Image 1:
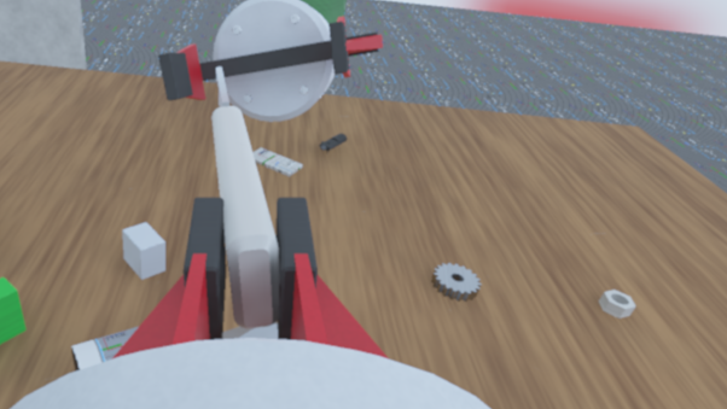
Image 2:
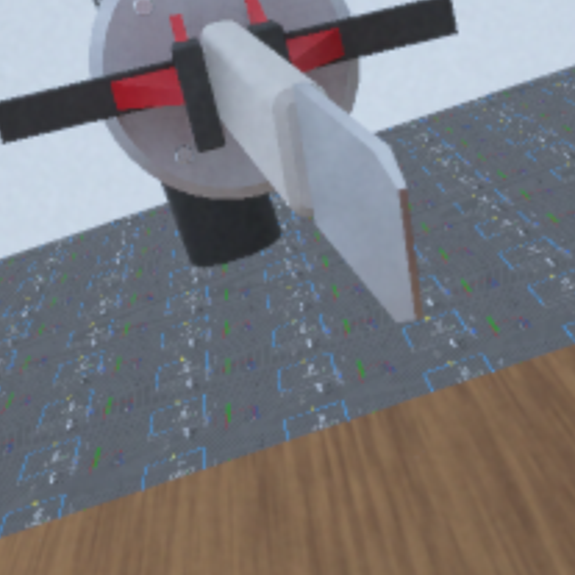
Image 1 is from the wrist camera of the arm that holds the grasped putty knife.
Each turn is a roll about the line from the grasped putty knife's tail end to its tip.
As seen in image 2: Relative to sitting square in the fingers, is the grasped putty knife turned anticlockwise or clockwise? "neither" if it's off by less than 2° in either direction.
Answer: Clockwise
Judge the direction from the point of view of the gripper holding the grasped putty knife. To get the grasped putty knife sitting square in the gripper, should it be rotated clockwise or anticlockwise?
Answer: Clockwise
